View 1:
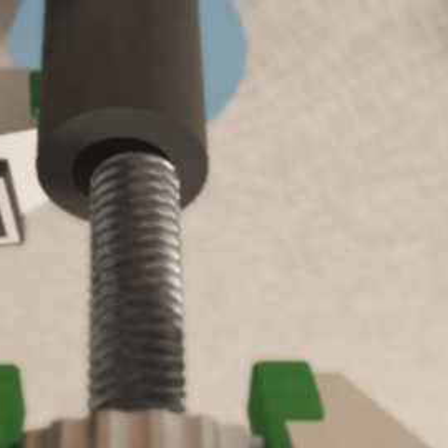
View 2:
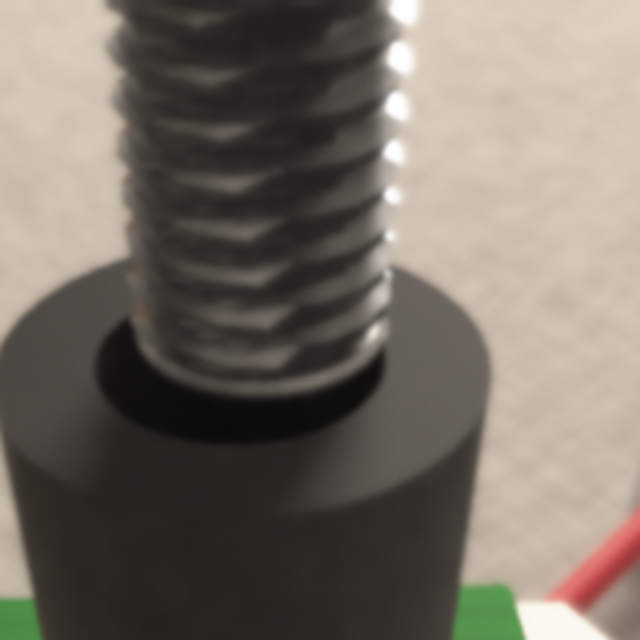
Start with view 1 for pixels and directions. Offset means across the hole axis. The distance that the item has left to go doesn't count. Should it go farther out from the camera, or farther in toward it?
Farther in toward the camera, 0.8 mm.

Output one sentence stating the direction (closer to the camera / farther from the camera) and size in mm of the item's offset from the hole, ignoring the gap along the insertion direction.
The item is 0.8 mm farther from the camera.

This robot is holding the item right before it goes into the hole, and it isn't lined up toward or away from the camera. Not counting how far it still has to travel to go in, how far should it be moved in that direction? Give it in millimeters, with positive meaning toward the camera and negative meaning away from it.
+0.8 mm

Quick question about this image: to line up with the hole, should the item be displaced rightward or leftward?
It should be displaced leftward.

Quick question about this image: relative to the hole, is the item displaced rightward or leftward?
It's displaced rightward.

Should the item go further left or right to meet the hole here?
left
